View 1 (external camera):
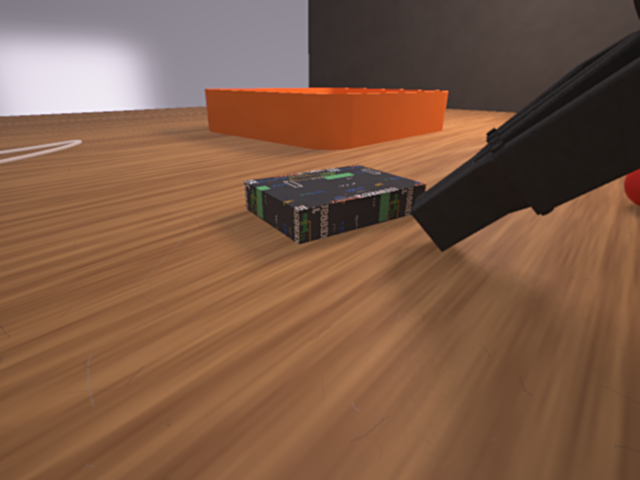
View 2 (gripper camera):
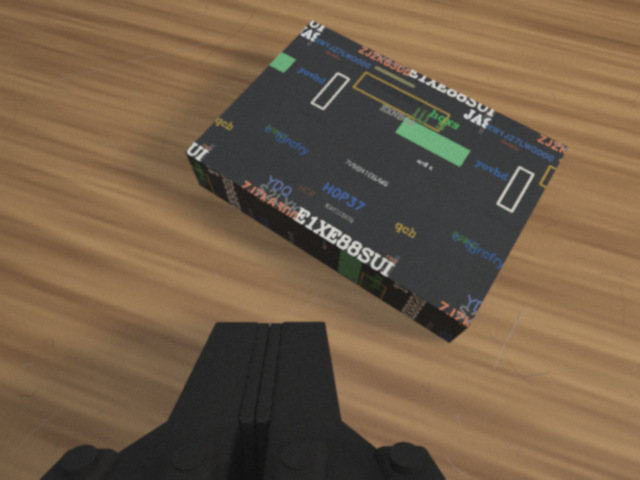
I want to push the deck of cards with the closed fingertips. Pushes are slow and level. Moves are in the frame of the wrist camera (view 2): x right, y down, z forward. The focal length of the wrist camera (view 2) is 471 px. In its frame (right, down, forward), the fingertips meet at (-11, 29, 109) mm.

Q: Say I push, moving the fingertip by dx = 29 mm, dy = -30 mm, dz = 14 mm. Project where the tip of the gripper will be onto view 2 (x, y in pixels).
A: (389, 234)

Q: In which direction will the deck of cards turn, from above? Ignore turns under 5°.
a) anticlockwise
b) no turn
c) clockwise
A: a

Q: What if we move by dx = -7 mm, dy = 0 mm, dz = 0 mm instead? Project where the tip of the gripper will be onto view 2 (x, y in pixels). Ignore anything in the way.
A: (243, 363)

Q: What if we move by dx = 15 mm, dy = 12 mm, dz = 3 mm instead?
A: (338, 409)

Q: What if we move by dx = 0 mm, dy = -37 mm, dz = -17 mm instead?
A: (263, 198)
